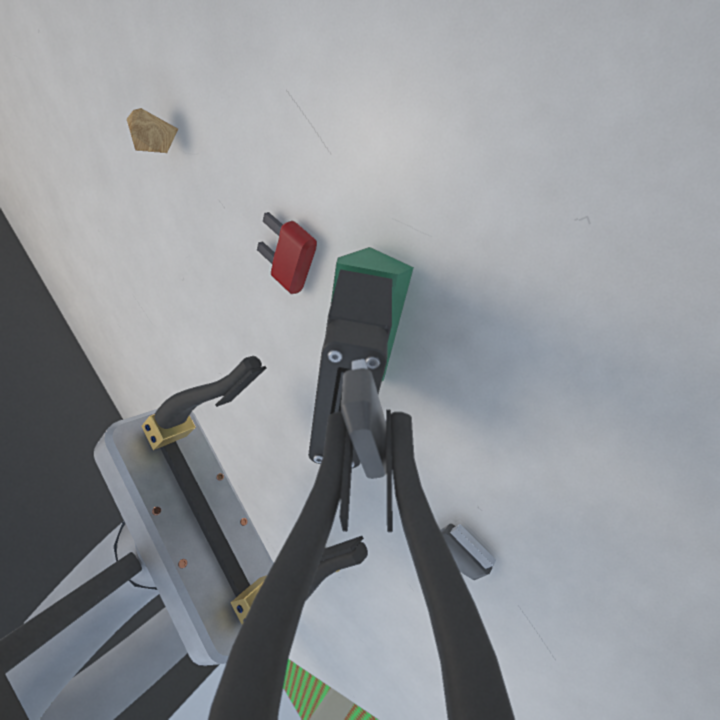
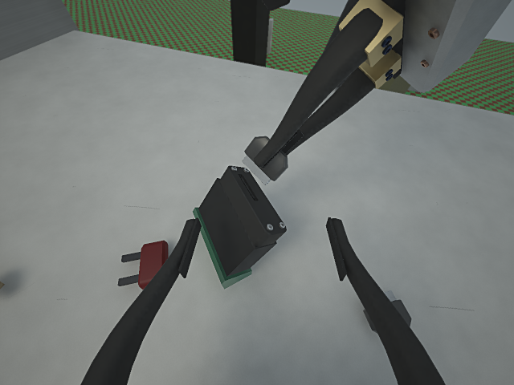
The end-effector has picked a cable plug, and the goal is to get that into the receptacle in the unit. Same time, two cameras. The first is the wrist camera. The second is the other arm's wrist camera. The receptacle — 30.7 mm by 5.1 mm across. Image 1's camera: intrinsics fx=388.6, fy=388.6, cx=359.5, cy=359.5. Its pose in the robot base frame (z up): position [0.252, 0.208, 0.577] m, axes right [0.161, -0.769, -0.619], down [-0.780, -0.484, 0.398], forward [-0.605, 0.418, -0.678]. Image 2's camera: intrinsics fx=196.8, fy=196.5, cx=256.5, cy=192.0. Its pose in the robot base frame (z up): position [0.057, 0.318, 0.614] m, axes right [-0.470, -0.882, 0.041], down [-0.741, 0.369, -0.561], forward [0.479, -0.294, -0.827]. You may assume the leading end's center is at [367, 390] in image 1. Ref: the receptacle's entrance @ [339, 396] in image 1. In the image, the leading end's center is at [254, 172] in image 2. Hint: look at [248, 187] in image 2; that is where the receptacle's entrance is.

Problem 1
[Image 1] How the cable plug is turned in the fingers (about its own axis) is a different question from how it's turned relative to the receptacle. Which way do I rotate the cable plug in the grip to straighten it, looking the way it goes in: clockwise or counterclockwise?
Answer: clockwise
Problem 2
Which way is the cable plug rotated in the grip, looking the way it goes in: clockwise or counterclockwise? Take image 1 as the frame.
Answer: counterclockwise
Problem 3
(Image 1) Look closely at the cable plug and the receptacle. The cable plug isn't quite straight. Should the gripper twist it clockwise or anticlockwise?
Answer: clockwise
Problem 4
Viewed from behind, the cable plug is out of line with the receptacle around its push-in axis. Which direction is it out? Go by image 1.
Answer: Counterclockwise
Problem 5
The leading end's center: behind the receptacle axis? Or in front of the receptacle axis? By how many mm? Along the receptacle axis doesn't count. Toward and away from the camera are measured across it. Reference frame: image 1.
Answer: In front, 11.1 mm
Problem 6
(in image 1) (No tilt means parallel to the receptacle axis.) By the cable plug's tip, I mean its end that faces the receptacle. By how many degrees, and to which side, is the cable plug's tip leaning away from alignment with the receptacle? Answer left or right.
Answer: 3.8 degrees, left
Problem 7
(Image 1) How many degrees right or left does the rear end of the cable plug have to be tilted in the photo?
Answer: 3.8° left.
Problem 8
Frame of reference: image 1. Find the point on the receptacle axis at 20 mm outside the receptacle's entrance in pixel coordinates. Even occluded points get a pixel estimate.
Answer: [333, 433]
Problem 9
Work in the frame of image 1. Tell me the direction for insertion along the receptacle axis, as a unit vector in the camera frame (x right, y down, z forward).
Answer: [0.07, -0.60, 0.80]
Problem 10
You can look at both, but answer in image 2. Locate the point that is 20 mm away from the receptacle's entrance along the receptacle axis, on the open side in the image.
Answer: [261, 169]
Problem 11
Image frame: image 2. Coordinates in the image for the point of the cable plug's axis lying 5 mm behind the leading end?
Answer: [257, 168]
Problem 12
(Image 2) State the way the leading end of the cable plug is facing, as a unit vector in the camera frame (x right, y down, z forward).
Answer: [-0.59, 0.65, 0.47]
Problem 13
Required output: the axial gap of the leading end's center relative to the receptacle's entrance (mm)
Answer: 6.5 mm
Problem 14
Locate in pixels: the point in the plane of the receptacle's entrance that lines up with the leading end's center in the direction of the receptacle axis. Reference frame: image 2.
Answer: [250, 177]
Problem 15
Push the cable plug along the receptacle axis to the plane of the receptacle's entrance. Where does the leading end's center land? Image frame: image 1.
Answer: [368, 379]
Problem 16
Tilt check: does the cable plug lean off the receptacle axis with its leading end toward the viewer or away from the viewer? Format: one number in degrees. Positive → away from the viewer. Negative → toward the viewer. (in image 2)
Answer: -2.4
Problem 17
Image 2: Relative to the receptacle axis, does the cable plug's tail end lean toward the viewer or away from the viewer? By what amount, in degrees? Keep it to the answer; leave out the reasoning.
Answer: Away, 2.4°
